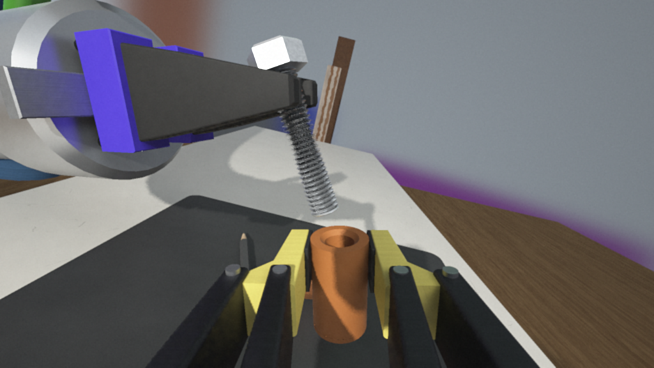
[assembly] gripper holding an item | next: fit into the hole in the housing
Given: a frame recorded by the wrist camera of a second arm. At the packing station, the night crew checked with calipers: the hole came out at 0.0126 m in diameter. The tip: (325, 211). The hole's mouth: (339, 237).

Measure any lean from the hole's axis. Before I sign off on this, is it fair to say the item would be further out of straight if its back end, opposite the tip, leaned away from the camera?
Yes

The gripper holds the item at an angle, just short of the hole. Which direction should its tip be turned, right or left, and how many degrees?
Left, 16 degrees

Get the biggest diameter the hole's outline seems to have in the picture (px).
30

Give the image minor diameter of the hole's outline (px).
14

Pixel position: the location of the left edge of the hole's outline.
(324, 237)

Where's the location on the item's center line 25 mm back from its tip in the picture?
(306, 152)

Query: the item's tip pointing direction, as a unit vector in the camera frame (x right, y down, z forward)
[0.29, 0.94, 0.18]

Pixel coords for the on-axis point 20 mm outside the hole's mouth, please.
(339, 192)

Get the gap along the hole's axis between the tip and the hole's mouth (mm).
12

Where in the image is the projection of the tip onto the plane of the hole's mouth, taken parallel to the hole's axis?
(326, 237)

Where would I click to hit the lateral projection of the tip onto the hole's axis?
(339, 211)
